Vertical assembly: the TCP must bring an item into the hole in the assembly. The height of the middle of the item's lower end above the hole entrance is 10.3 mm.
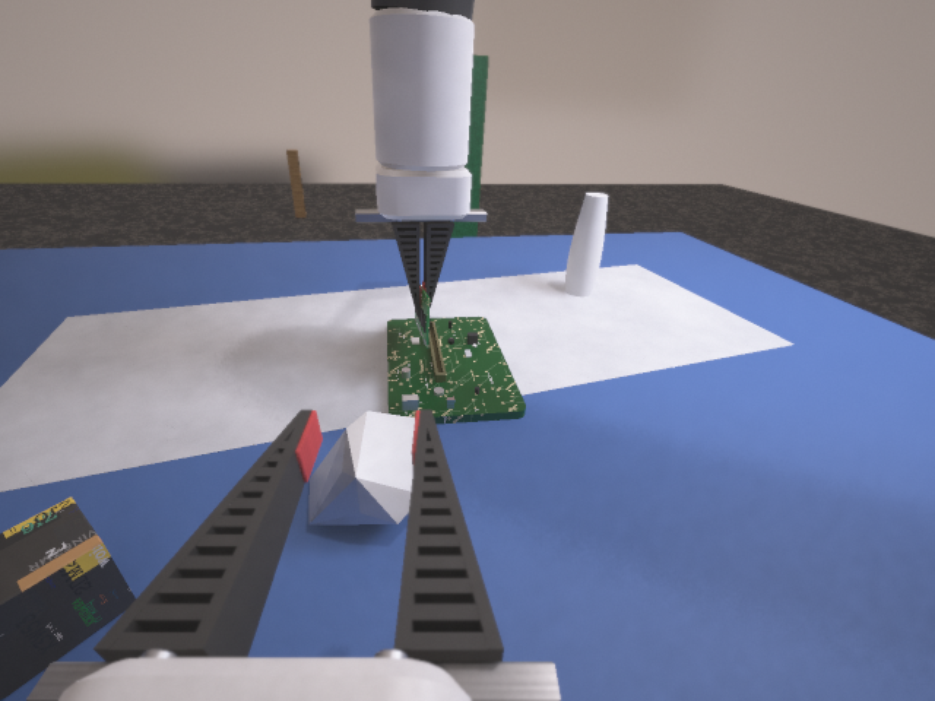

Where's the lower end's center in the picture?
x=421, y=333
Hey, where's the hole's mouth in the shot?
x=434, y=344
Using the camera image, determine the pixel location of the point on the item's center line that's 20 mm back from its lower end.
x=421, y=307
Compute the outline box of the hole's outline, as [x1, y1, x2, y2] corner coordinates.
[428, 321, 443, 372]
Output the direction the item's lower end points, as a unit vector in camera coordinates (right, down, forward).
[-0.05, 0.96, 0.29]
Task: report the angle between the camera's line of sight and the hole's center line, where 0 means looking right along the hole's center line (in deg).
59°
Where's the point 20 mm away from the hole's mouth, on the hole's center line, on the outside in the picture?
x=435, y=321
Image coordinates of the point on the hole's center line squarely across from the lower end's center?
x=435, y=333
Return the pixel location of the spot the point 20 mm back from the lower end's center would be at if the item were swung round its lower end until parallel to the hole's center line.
x=421, y=309
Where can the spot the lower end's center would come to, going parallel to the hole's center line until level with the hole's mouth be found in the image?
x=421, y=344
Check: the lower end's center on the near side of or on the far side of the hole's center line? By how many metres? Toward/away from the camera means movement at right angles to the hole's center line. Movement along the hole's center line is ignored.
Hard to tell from this view: somewhere between 0.005 m to the near side and 0.005 m to the far side. I'd look again from closer, or from another side.
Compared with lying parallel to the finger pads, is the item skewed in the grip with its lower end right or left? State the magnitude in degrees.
Left, 3°
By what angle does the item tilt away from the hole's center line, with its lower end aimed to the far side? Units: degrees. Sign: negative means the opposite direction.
-13
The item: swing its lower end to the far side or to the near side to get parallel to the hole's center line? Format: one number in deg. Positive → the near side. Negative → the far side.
-13
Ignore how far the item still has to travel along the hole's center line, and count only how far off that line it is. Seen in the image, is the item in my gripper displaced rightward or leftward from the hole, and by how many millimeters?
Leftward, 11 mm
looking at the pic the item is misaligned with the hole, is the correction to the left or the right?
to the right
